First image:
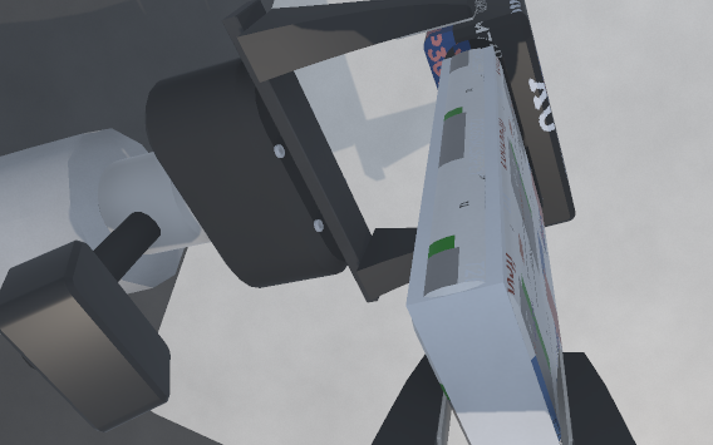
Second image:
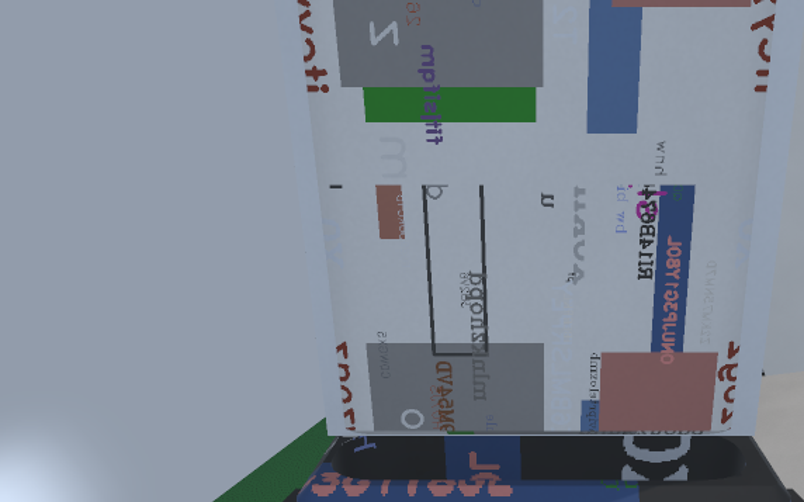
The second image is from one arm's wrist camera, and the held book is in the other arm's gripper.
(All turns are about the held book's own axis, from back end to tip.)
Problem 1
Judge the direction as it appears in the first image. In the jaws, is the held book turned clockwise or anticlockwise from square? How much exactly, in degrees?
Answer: 16 degrees anticlockwise
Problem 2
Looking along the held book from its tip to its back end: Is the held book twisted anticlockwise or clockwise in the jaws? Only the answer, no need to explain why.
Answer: clockwise
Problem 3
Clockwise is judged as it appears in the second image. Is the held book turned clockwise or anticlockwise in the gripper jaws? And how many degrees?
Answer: 16 degrees anticlockwise
